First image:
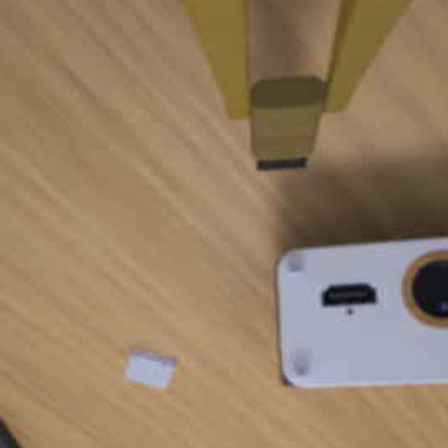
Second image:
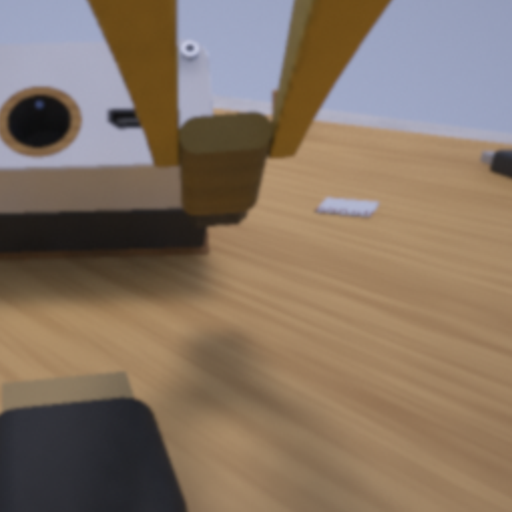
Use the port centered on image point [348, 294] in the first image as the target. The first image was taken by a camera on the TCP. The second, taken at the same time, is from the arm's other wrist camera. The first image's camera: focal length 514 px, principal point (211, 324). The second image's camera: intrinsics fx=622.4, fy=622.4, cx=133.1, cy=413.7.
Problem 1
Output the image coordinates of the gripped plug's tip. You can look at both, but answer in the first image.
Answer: (280, 162)
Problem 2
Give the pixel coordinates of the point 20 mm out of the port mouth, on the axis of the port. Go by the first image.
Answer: (356, 286)
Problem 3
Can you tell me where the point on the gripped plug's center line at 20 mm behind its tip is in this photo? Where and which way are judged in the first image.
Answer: (284, 125)
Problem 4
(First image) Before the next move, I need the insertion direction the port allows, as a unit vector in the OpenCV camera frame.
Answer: [0.16, 0.05, 0.99]
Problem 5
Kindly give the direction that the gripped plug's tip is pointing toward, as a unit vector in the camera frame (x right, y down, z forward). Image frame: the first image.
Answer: [0.09, 0.16, 0.98]
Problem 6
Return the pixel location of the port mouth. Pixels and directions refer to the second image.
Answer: (137, 118)
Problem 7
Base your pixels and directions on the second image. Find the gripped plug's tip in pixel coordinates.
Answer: (217, 217)
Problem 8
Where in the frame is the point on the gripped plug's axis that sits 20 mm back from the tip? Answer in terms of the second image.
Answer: (221, 172)
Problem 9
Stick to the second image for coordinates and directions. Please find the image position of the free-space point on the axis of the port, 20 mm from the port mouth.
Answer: (137, 57)
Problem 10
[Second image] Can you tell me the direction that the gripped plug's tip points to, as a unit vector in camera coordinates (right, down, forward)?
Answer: [0.09, 0.16, 0.98]
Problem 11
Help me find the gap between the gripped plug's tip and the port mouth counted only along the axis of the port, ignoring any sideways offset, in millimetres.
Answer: 10.5
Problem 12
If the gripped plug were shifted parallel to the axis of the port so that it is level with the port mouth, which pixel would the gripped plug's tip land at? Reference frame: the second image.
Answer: (211, 241)
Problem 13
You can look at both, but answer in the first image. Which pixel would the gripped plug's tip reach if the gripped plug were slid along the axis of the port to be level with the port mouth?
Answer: (281, 174)
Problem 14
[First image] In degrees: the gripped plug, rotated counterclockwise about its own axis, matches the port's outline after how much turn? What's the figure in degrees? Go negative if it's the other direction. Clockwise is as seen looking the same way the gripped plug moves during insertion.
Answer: 0.0
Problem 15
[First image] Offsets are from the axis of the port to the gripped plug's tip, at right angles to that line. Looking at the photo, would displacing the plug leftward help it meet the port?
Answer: No
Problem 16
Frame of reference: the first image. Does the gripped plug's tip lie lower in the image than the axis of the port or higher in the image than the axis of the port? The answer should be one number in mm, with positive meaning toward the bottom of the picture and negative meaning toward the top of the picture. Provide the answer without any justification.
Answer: -37.5
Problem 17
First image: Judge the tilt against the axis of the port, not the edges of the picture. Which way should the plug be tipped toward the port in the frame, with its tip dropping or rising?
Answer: rising
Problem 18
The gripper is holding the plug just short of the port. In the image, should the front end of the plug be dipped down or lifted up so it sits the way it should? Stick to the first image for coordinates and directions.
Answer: up
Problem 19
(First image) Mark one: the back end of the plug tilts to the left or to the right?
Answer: right
